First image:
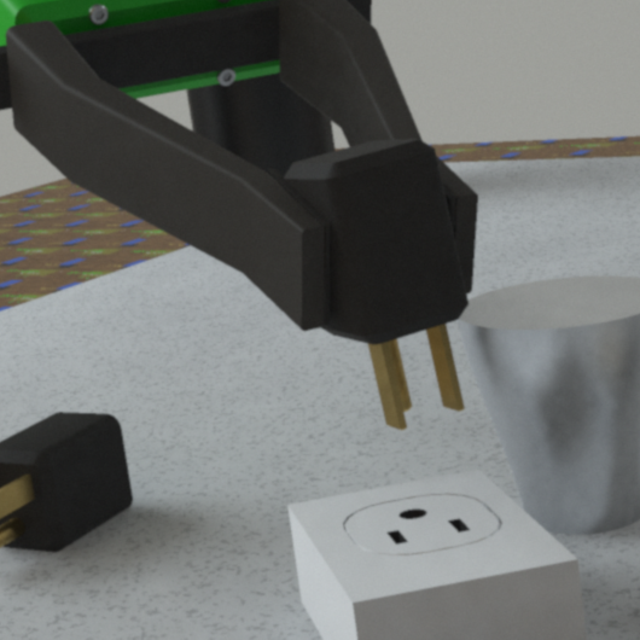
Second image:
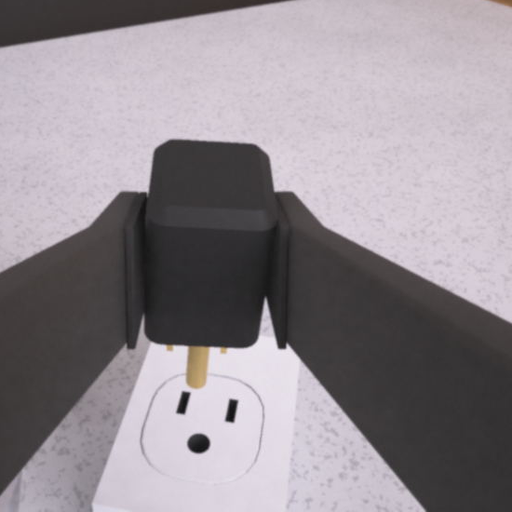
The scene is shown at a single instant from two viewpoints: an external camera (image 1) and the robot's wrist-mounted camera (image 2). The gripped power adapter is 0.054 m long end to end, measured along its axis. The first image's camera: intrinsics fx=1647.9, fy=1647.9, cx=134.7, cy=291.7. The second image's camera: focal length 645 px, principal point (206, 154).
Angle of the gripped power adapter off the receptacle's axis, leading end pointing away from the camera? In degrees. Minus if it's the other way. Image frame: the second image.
4
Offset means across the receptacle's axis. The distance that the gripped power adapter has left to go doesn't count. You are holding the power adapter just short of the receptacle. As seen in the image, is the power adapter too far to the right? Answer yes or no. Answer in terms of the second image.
No
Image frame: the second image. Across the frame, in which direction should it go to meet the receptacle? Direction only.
right
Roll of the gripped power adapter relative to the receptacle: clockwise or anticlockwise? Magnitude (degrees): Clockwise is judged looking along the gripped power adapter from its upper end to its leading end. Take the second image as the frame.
anticlockwise, 11 degrees
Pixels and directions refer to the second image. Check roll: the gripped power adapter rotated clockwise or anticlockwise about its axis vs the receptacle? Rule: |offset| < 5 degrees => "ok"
anticlockwise
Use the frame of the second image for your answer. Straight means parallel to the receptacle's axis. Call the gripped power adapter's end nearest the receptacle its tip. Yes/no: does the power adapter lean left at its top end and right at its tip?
no
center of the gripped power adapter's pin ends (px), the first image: (414, 414)
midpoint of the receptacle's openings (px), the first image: (421, 523)
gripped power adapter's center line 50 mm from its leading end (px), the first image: (359, 171)
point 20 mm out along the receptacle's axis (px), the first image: (408, 428)
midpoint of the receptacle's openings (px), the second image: (203, 423)
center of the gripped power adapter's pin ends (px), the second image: (196, 360)
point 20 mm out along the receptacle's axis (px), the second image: (203, 366)
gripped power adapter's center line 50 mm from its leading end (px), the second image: (211, 189)
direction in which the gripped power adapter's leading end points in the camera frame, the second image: [-0.07, 0.83, 0.55]
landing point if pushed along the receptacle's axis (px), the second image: (197, 424)
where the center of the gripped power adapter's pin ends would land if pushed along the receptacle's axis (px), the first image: (427, 520)
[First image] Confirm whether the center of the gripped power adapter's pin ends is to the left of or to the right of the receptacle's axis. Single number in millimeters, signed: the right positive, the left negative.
1.3
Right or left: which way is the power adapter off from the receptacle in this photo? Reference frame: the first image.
It's off to the right.
